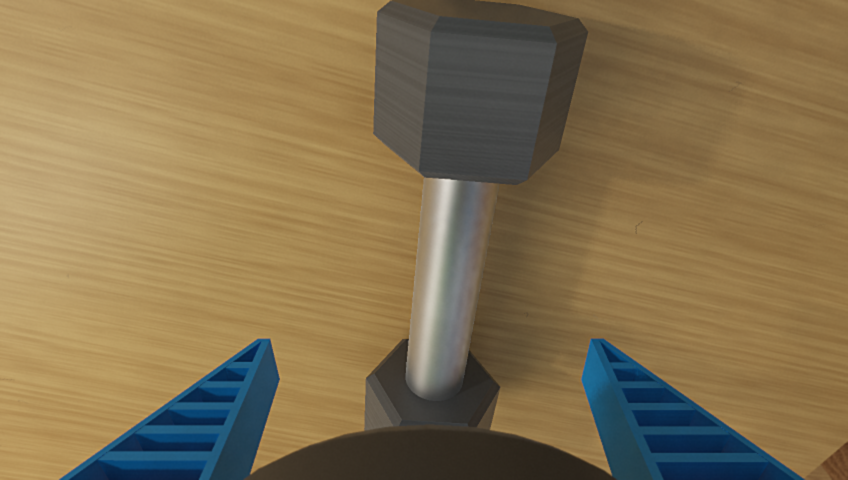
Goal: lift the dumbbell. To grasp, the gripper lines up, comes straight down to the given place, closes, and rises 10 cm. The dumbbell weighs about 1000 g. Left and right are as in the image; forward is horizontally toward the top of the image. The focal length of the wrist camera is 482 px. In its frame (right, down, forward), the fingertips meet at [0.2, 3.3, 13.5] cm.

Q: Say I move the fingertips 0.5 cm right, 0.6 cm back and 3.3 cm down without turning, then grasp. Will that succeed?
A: No
